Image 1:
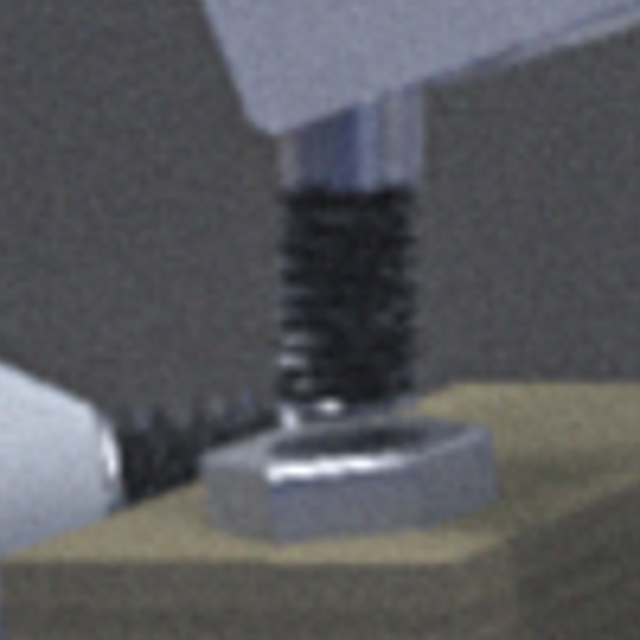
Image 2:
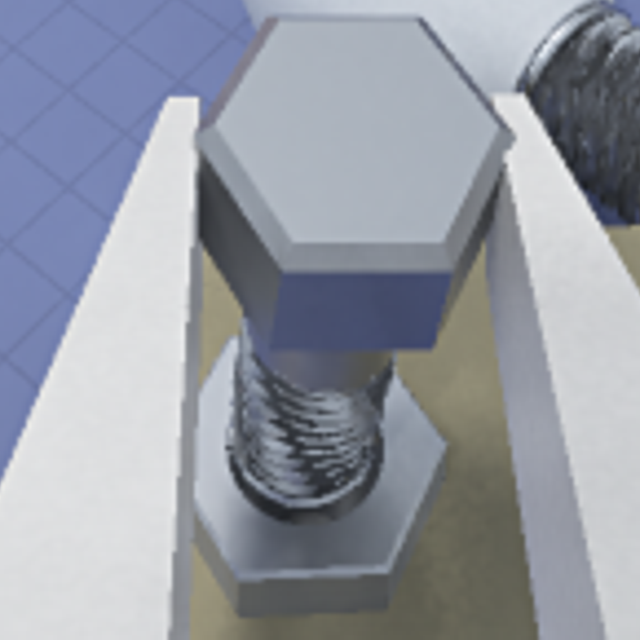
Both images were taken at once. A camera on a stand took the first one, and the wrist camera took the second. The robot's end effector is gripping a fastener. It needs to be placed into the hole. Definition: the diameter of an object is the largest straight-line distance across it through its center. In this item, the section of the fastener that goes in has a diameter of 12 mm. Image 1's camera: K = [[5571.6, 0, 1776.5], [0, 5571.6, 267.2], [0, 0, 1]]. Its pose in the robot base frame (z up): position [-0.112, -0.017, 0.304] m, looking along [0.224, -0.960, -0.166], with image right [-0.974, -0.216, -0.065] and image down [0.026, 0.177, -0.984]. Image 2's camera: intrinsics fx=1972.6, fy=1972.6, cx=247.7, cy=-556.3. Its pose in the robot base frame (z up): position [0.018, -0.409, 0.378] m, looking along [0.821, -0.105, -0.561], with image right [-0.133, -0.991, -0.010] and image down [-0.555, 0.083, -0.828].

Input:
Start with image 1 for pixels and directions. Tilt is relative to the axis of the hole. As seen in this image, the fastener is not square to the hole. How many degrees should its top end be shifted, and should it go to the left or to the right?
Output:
6 degrees, to the left

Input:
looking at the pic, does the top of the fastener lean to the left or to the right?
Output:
right

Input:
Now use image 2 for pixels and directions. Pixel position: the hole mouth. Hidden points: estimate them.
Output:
(305, 445)

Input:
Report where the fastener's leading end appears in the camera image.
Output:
(301, 433)

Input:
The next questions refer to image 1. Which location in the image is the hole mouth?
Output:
(346, 441)

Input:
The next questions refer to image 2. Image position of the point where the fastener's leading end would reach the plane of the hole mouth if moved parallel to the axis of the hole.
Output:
(301, 453)

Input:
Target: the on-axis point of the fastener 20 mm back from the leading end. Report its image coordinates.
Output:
(324, 305)

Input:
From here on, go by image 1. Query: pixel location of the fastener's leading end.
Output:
(347, 406)

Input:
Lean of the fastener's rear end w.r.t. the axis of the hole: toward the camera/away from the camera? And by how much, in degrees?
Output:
away, 1°

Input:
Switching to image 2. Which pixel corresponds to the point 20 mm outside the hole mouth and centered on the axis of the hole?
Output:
(306, 300)

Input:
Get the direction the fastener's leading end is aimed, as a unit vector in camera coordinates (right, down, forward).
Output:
[-0.07, 0.78, 0.62]

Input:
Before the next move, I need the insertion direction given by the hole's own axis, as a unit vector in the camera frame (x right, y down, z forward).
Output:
[0.01, 0.83, 0.56]

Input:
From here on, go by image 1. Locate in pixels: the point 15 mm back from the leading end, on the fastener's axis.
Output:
(348, 222)

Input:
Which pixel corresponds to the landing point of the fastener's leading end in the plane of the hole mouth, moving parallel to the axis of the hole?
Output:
(351, 442)
